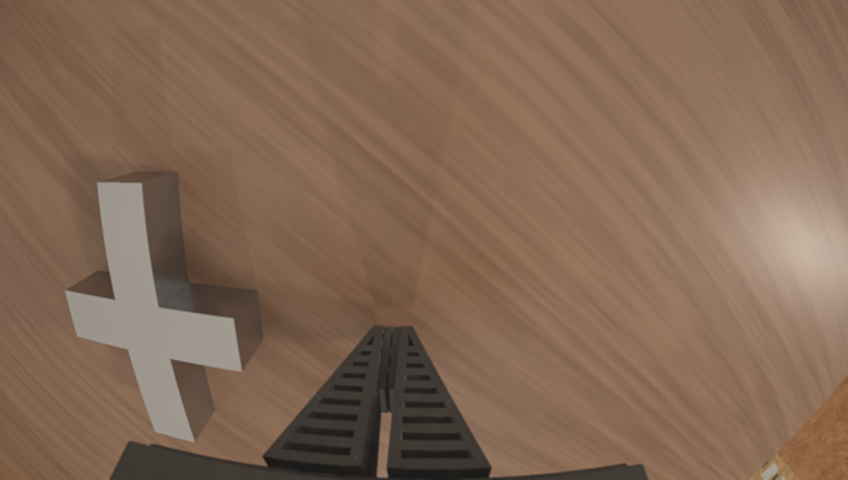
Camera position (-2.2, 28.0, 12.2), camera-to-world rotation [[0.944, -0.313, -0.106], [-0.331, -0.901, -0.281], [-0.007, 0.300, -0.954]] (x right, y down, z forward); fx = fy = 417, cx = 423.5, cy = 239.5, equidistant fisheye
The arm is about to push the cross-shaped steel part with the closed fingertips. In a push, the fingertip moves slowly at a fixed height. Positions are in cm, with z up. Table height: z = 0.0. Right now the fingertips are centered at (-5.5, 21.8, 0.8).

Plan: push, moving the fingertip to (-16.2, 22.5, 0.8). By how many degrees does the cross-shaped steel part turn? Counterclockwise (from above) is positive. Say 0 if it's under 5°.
-46

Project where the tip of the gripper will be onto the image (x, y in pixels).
(150, 382)

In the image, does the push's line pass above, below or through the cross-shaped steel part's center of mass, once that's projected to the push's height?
Below it
